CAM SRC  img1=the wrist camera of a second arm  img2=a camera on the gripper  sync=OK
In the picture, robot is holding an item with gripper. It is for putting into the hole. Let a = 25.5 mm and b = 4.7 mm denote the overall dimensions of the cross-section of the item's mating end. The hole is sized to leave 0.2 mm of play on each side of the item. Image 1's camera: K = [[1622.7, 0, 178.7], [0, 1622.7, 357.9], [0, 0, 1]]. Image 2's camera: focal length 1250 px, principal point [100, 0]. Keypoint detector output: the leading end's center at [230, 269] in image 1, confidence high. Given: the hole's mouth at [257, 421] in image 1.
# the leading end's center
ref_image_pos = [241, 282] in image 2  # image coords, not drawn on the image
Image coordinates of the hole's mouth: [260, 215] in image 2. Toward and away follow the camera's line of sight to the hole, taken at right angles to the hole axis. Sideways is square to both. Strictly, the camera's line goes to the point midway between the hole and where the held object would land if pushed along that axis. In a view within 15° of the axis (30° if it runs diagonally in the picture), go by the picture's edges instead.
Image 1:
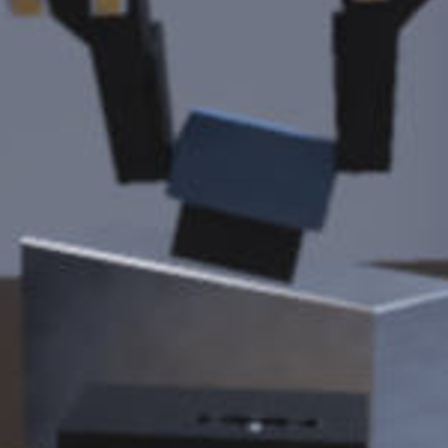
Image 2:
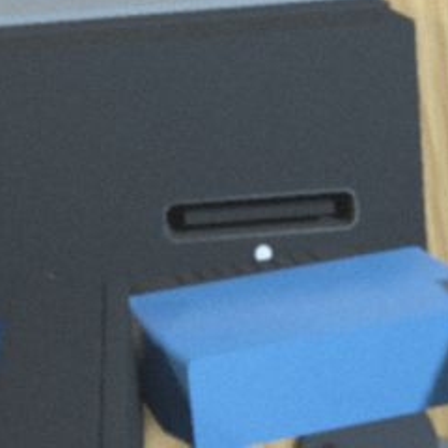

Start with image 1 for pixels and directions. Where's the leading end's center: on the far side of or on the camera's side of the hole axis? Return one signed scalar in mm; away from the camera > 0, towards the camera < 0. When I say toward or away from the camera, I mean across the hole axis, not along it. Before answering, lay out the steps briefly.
Image 1: leading end at [230, 269], hole at [257, 421]
Image 2: leading end at [241, 282], hole at [260, 215]
Let g be the gap along the axis, d the offset away from image 1's camera, and s the offset to the right in image 1
s ≈ -5.8 mm
In image 1 it looks 30.7 mm out along the axis: 0.96 g + 0.29 d = 30.7
In image 2 it looks 5.9 mm out along the axis: 0.3 g - 0.92 d + 0.24 s = 5.9
Solving: g = 31.3 mm, d = 2.3 mm
Answer: 2.3
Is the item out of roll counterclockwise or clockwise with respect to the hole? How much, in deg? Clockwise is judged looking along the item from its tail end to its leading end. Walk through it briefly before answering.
Across its leading end, its midline runs from [169, 254] to [292, 283]
Matched to the hole, that would run from [169, 254] to [292, 284]
So it's rolled about 1° counterclockwise
Answer: counterclockwise, 1°
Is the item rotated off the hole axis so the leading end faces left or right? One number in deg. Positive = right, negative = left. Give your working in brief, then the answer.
Leading end at [230, 269]
20 mm back along its center line: [253, 172]
If it were straight, that would be at [231, 170]
The difference has a component of 21.5 px right
At about 5.02 px/mm, that's 21.5 / 5.02 = 4.3 mm
Its tail end leans asin(4.3 / 20) = 12° that way, so its leading end points left
Answer: -12
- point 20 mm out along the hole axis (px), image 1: [258, 326]
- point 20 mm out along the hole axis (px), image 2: [281, 262]
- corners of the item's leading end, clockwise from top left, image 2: [128, 281], [346, 243], [350, 283], [133, 323]
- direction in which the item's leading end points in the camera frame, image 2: [-0.21, -0.06, 0.98]
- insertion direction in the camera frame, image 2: [0.00, -0.11, 0.99]
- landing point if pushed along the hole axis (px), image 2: [216, 205]
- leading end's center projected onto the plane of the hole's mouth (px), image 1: [229, 417]
